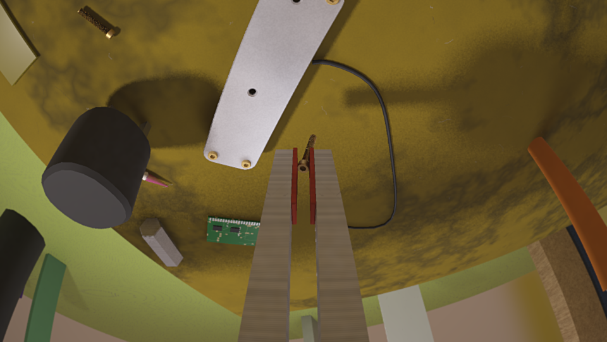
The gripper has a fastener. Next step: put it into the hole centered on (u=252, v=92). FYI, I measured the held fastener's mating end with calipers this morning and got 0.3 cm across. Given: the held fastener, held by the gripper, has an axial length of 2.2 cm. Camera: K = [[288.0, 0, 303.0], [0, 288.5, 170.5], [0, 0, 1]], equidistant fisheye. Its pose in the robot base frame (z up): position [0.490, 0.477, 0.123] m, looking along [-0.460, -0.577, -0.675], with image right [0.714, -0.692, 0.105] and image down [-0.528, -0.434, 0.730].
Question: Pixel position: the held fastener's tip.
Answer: (313, 136)

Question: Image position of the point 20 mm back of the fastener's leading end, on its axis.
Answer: (303, 165)

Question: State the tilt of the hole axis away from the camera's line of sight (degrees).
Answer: 31°

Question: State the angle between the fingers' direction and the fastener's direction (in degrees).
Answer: 12°

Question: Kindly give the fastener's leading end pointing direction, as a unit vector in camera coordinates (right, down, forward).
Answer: [0.21, -0.63, 0.74]

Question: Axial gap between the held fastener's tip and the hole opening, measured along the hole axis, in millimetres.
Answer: 16 mm

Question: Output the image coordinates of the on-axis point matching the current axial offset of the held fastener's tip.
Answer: (251, 113)

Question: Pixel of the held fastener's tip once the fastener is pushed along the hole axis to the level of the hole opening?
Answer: (309, 115)

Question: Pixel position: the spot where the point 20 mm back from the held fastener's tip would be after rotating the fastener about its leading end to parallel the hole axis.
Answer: (320, 170)

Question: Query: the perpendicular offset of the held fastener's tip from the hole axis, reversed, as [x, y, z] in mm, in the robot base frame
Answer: [-7.7, 28.3, 0.0]

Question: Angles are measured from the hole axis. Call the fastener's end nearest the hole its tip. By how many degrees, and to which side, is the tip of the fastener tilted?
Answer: 18° to the right

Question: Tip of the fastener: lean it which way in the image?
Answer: Left

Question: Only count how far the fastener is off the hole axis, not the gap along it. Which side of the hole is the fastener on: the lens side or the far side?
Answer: the far side

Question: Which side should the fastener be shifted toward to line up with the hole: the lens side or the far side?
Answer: the lens side

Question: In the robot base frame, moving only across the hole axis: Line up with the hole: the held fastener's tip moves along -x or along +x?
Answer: -x

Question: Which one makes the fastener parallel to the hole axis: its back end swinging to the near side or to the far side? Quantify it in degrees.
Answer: far side, 7°

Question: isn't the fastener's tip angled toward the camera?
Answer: no

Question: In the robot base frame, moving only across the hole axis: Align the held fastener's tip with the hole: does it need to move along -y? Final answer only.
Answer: no

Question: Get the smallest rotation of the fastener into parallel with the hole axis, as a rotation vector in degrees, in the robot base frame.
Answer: [17, 8, 0]
